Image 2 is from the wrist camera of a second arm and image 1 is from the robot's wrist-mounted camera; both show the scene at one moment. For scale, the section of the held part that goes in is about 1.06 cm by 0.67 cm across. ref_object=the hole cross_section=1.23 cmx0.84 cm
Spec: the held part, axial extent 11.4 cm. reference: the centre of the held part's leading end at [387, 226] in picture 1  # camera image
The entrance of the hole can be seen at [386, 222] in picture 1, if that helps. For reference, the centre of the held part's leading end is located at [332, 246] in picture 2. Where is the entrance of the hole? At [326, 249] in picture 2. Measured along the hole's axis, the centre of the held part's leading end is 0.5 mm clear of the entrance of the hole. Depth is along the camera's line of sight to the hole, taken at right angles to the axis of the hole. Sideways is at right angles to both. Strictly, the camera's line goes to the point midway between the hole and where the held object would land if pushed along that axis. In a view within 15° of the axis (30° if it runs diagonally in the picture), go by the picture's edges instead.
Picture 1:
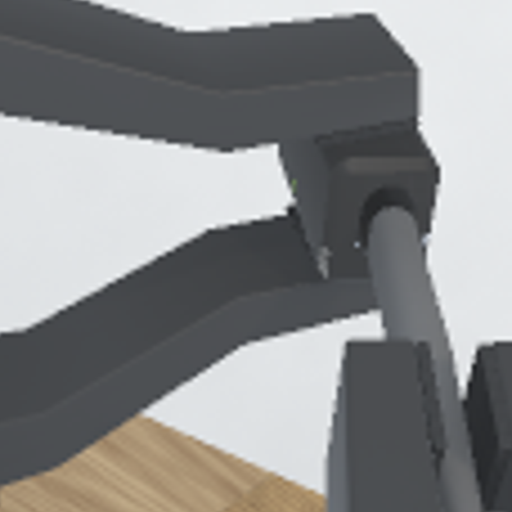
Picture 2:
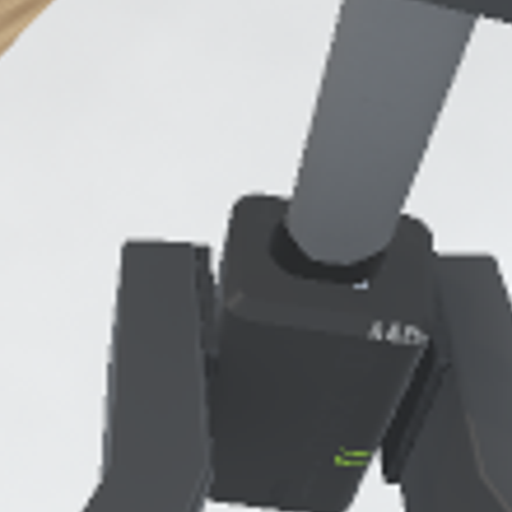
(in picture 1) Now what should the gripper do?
Swing the held part's back end 5° to the right and 5° away from the viewer, pivoting on its leading end. Then push it straight in.
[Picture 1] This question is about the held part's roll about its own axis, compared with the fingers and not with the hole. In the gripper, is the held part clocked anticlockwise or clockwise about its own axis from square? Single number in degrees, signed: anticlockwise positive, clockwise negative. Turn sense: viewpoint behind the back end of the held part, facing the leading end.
-1
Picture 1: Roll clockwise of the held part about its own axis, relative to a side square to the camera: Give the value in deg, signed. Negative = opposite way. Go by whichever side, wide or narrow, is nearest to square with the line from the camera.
20
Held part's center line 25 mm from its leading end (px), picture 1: [410, 315]
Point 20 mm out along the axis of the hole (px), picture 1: [419, 294]
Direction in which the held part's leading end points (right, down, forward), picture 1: [-0.02, -0.61, 0.79]
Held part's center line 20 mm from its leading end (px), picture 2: [372, 123]
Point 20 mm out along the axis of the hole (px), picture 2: [372, 108]
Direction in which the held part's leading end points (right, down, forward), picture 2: [-0.01, 0.46, 0.89]
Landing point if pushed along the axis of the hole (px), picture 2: [331, 249]
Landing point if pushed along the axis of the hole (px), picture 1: [386, 224]
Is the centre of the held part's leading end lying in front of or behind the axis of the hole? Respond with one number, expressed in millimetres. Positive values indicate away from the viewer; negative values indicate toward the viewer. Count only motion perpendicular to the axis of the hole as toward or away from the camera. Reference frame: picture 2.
0.2
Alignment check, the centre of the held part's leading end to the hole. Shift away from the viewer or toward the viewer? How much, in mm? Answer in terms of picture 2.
0.2 mm toward
